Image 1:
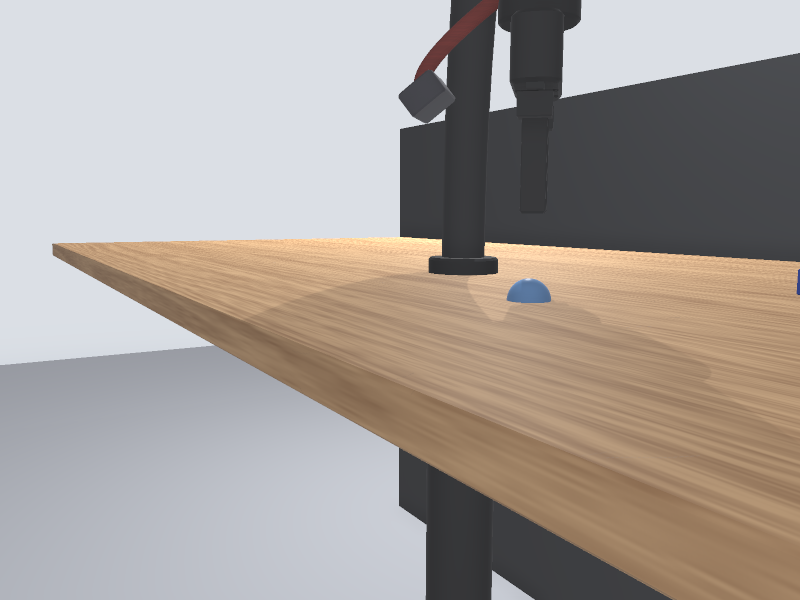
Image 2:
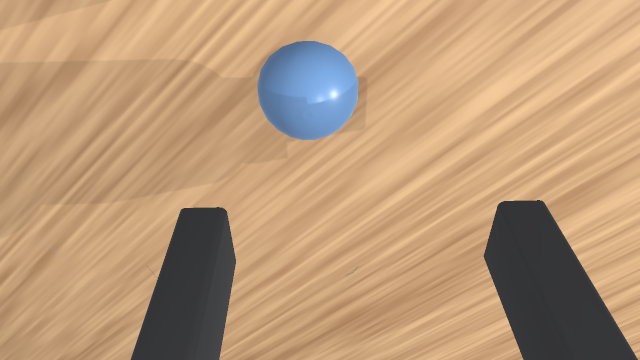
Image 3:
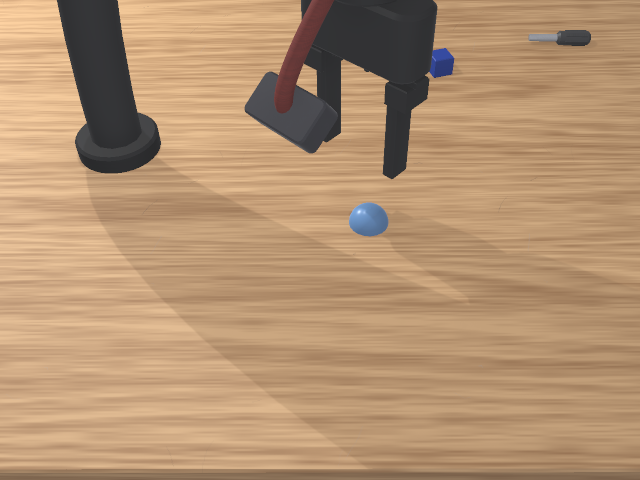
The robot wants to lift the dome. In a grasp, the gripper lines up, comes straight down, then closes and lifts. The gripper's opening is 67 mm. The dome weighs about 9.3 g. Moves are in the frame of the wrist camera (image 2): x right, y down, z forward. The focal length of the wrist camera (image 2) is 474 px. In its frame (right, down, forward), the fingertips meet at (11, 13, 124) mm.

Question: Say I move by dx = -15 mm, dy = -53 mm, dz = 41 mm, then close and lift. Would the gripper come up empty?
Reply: Yes.
